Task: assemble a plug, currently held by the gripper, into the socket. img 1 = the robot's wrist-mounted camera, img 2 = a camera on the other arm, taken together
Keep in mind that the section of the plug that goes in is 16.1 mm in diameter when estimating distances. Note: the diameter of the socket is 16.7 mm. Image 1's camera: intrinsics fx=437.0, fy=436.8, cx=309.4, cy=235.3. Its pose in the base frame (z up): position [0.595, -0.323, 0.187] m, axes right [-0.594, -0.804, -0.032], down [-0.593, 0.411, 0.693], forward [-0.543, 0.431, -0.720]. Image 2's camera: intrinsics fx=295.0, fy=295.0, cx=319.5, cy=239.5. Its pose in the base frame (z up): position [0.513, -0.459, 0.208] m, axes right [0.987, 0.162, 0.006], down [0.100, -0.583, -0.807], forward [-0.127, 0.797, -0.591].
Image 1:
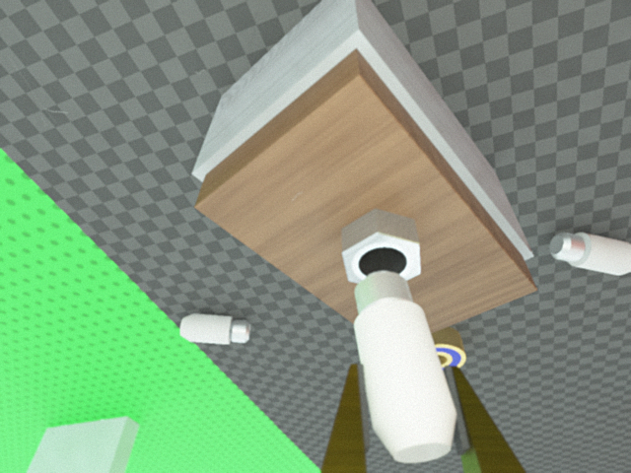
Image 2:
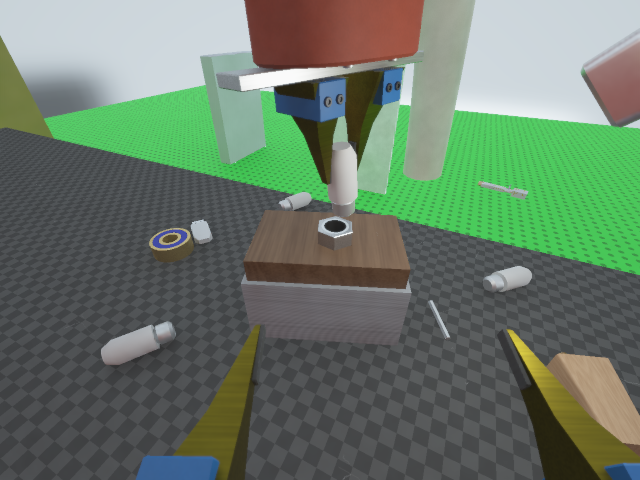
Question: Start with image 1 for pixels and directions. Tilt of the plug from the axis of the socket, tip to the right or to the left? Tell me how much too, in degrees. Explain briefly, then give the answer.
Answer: Tip at [379, 282]
30 mm back along its center line: [402, 373]
If it were straight, that would be at [389, 372]
The difference has a component of 13.1 px to the right
At about 3.92 px/mm, that's 13.1 / 3.92 = 3.3 mm
Its back end leans asin(3.3 / 30) = 6° that way, so its tip points to the left
Answer: left, 6 degrees
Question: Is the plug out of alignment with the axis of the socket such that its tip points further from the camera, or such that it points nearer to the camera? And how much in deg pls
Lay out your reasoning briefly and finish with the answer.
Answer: If it were straight, the plug would be seen about 50° from end-on
It's seen about 54° from end-on
Its back end leans 54 - 50 = 4° further from the camera, so its tip points nearer to the camera
Answer: nearer, 4 degrees
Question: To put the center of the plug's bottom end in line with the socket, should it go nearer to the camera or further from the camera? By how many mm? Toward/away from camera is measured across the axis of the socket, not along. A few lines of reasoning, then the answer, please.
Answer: Image 1: tip at [379, 282], socket at [382, 263]
Image 2: tip at [343, 212], socket at [335, 226]
Let g be the gap along the axis, d the offset away from image 1's camera, and s the offset to the right in image 1
s ≈ -1.6 mm
In image 1 it looks 5.7 mm out along the axis: 0.74 g + 0.67 d = 5.7
In image 2 it looks 5.7 mm across the axis (right is positive): -0.85 d - 0.52 s = 5.7
Solving: g = 12.9 mm, d = -5.7 mm
Answer: further, 5.7 mm
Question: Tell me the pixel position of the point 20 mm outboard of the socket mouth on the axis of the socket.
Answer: [388, 312]
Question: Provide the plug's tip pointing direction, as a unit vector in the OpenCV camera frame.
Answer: [-0.09, -0.71, 0.70]
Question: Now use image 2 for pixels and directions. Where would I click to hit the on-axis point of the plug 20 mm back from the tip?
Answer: [342, 188]
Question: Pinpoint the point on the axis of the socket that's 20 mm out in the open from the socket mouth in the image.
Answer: [336, 202]
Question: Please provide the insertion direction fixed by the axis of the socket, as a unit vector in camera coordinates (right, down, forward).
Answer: [-0.01, 0.81, 0.59]
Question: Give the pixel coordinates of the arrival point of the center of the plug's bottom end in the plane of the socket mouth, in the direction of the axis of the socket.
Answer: [342, 227]
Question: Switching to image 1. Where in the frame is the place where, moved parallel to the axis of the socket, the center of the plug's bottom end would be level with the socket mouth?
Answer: [376, 252]
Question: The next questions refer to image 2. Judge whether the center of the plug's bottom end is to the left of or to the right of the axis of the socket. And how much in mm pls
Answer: right, 5.8 mm
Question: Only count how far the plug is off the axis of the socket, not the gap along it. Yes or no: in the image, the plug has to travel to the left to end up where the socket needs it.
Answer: Yes
